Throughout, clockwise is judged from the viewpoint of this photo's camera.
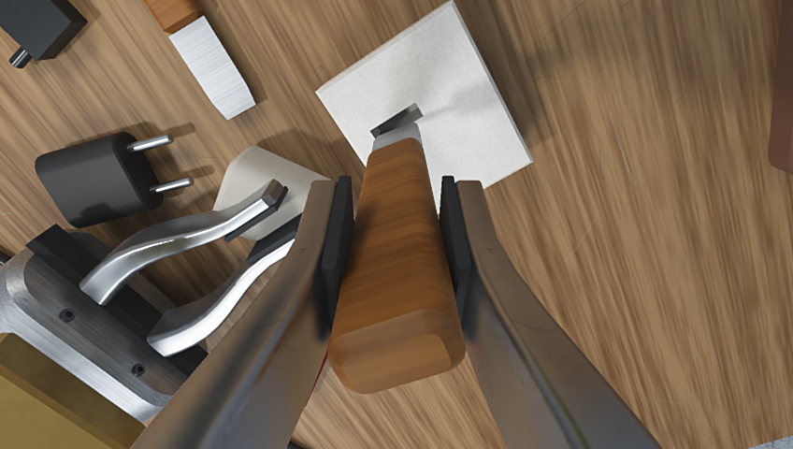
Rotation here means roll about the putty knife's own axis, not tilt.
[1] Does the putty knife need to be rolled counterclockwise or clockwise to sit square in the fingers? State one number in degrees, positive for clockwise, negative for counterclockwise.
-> +21
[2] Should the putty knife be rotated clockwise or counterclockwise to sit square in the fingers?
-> clockwise
